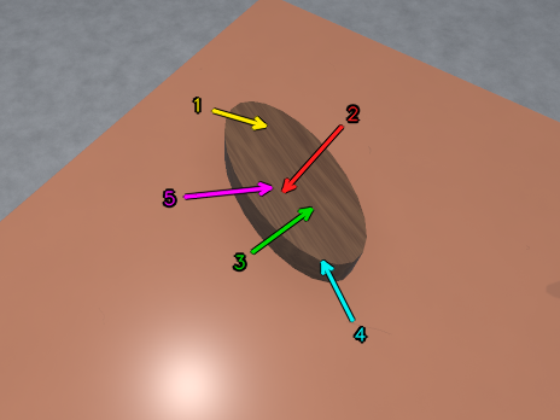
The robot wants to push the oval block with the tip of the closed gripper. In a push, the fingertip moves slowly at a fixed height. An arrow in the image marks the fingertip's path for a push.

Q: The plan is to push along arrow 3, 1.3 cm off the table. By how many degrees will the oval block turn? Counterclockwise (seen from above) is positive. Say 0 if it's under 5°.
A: 31
